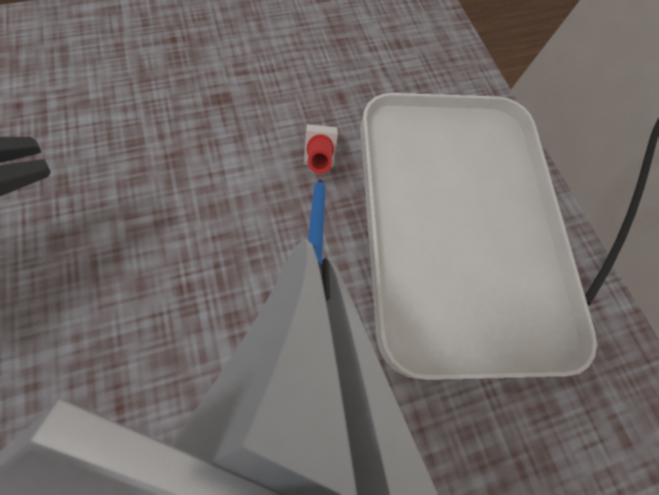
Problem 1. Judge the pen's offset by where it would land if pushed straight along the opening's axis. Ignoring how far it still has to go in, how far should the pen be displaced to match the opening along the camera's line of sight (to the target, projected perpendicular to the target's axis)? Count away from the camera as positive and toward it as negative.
-2.4 mm
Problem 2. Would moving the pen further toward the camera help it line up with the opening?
Yes
